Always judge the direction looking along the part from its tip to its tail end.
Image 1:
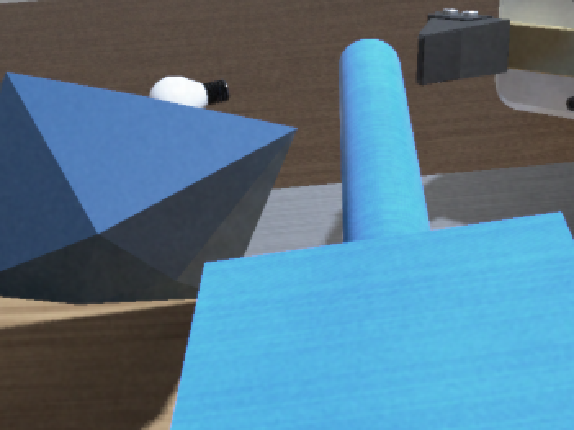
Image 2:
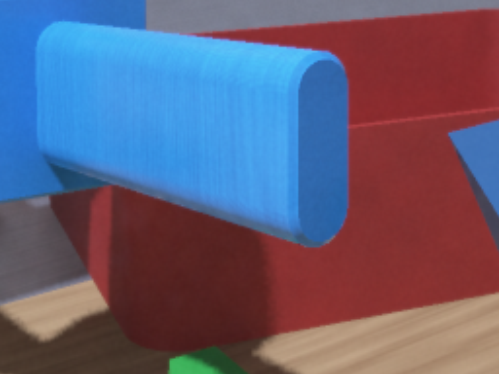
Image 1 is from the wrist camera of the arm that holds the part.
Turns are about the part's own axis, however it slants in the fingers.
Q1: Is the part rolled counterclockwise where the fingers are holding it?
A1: no

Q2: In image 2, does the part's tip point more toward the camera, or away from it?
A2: toward
